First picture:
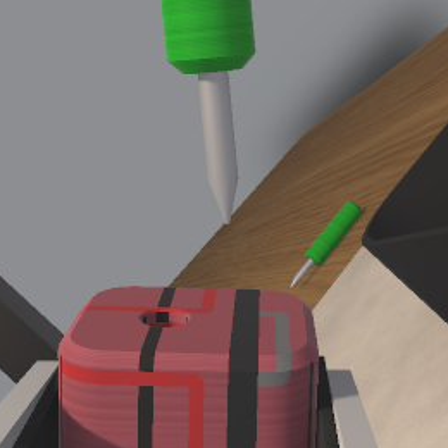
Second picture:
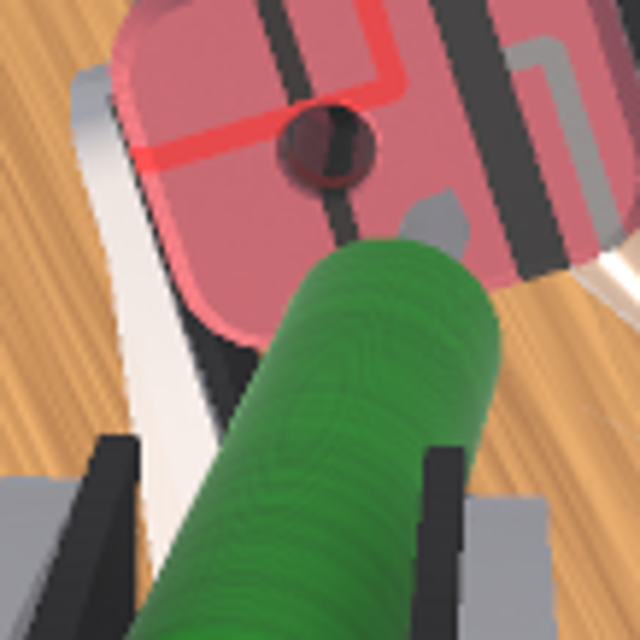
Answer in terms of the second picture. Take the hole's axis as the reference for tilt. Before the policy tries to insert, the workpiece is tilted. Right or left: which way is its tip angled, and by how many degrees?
Right, 7 degrees

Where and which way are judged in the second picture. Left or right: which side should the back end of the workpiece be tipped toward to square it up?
Right

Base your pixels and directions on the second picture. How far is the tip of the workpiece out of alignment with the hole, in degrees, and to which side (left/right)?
7 degrees, right

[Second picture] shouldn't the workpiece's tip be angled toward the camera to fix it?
no

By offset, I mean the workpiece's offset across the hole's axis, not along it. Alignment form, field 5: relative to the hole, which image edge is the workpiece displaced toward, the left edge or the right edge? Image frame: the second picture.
Right edge

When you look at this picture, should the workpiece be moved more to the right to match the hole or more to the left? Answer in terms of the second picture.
left

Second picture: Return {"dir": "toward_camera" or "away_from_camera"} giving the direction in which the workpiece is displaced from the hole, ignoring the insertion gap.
{"dir": "toward_camera"}
